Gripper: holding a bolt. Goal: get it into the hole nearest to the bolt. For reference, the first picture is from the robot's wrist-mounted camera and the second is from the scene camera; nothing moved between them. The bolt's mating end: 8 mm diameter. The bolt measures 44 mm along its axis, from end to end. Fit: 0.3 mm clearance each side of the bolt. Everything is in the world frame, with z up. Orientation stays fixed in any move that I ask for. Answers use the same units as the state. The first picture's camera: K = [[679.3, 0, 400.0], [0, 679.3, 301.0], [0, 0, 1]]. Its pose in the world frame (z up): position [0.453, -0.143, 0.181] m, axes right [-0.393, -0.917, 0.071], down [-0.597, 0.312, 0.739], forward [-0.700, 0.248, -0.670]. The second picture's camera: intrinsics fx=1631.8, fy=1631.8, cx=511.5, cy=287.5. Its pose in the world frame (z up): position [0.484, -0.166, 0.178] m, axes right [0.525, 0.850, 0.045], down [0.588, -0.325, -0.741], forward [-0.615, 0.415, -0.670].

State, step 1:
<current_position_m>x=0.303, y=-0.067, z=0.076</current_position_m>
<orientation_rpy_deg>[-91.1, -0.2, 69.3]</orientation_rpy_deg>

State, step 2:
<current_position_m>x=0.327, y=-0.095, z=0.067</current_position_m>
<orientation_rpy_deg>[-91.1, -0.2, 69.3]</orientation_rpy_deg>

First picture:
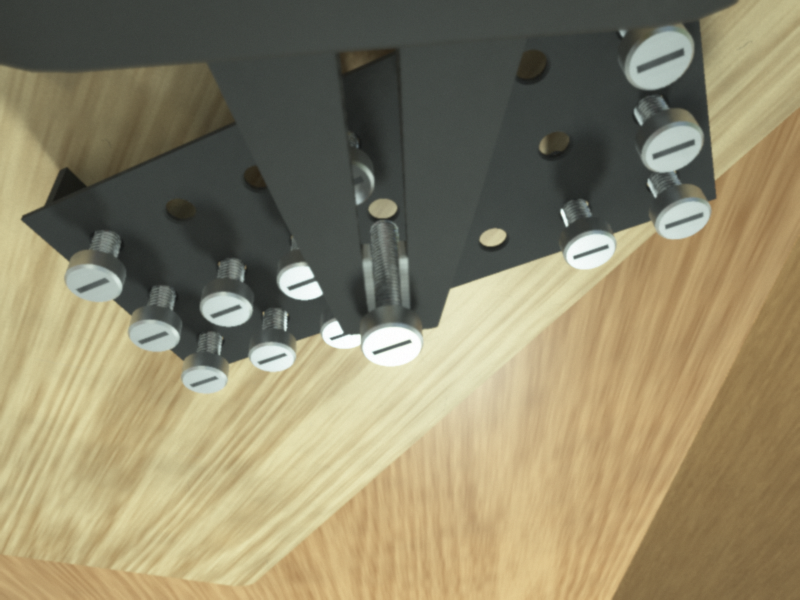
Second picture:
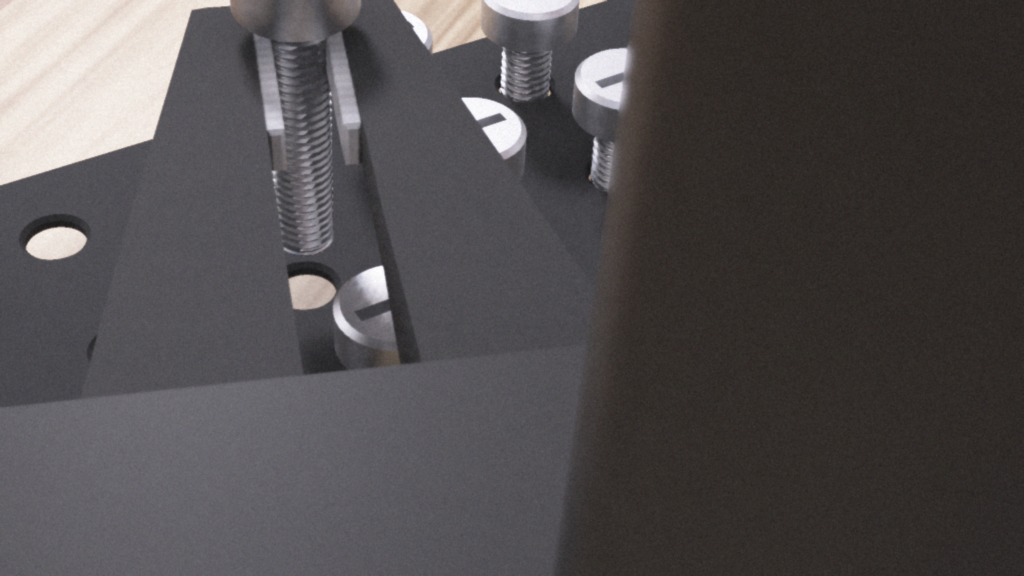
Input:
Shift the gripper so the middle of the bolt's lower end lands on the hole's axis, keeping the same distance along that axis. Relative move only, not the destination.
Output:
x=-0.002, y=0.000, z=0.000
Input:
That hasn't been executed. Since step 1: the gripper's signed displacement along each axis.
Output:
x=0.024, y=-0.028, z=-0.009
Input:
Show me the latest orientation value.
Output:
[-91.1, -0.2, 69.3]
